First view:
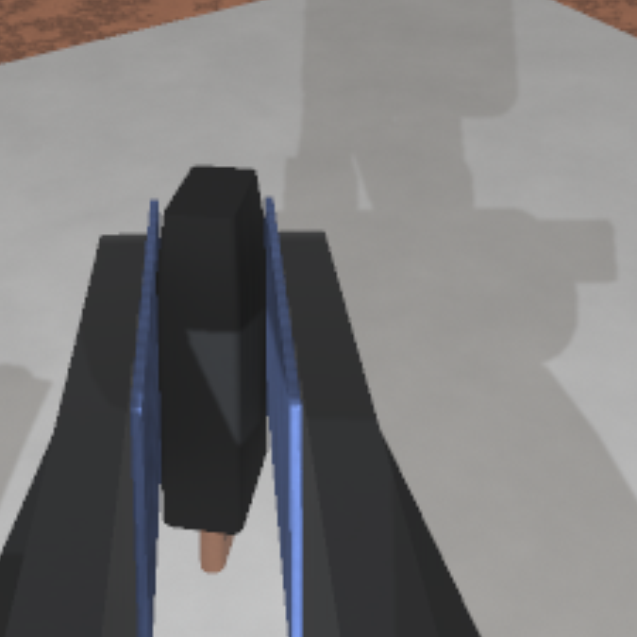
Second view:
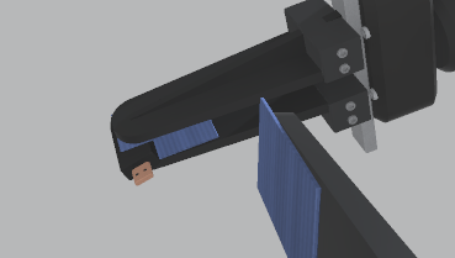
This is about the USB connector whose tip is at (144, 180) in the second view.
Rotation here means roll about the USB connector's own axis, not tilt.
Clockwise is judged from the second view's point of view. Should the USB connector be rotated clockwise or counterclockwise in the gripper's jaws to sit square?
Clockwise

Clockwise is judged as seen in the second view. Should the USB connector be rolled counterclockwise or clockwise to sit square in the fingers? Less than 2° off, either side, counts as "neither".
Clockwise

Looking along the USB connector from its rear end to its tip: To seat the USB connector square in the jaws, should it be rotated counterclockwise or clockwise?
Counterclockwise

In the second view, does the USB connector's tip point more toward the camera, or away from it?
Toward
